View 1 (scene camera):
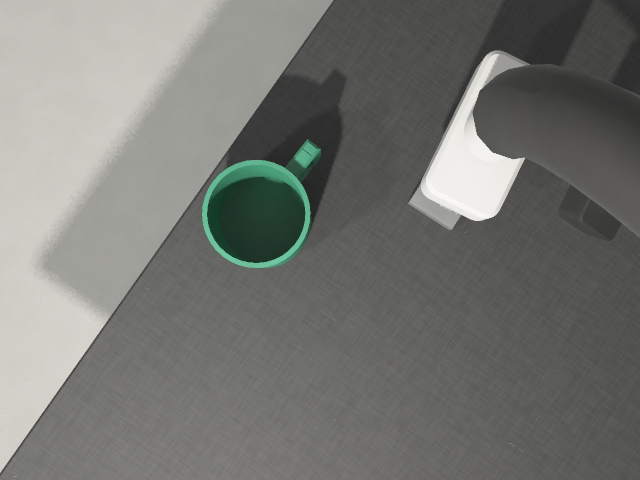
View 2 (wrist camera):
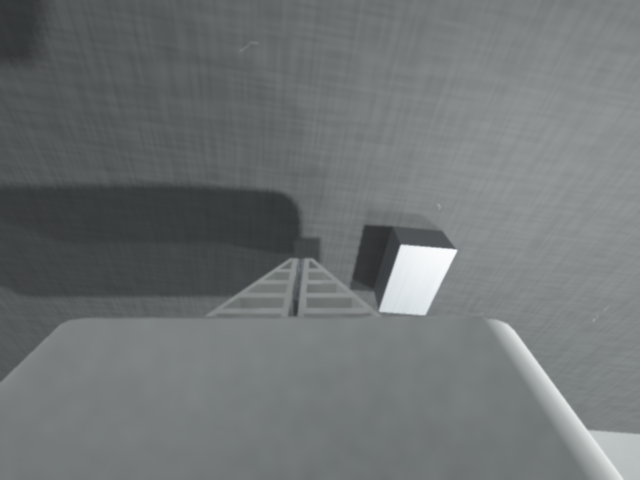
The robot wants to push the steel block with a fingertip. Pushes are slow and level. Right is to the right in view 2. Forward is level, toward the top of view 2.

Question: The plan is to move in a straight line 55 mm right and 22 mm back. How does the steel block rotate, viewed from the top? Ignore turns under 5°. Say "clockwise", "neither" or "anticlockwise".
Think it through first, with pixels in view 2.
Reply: The push goes from (302, 268) to (413, 303).
In view 2, it goes mostly right.
The center of mass is at (409, 272). Projected to the push's height, it's at (411, 277).
The push's line passes below the center of mass.
Pushing right, below the center of mass, turns it counterclockwise.
Answer: anticlockwise
